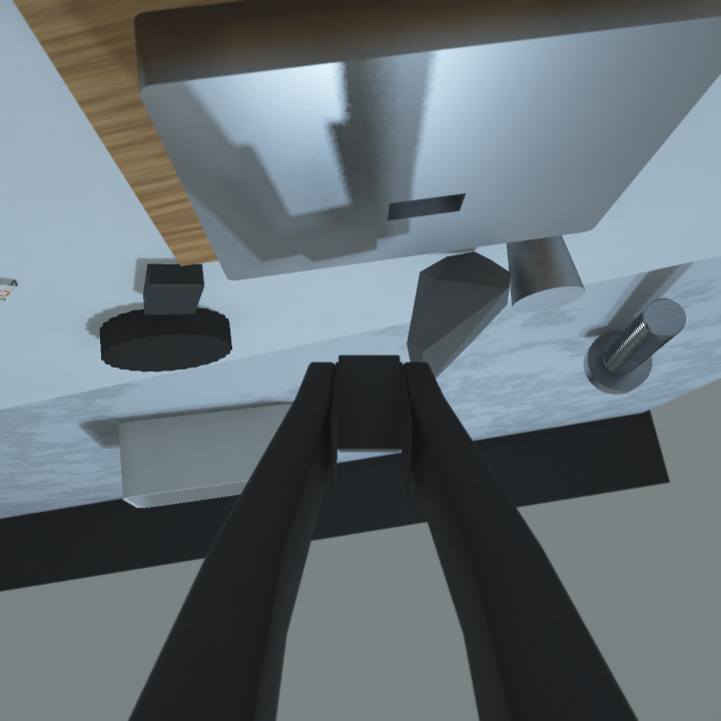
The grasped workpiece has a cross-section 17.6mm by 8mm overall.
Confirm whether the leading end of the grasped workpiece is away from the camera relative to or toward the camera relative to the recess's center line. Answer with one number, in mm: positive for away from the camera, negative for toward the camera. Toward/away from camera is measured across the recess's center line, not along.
34.9
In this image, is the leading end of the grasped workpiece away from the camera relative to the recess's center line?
yes
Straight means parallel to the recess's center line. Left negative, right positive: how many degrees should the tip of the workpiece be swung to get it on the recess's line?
-9°
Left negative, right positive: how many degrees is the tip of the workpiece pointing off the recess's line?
9°
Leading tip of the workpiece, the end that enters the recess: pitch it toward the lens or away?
Away
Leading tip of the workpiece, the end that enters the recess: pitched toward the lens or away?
Toward the lens
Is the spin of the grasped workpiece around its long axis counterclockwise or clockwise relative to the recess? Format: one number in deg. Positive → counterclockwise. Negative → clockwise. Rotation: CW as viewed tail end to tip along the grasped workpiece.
1
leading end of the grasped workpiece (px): (368, 357)
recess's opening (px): (425, 207)
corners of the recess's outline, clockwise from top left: (389, 203), (465, 193), (459, 211), (387, 220)
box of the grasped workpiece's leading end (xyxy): [340, 354, 397, 359]
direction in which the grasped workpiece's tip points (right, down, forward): [0.00, -0.98, 0.19]
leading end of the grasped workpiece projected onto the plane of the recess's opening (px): (355, 274)
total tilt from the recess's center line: 10 degrees
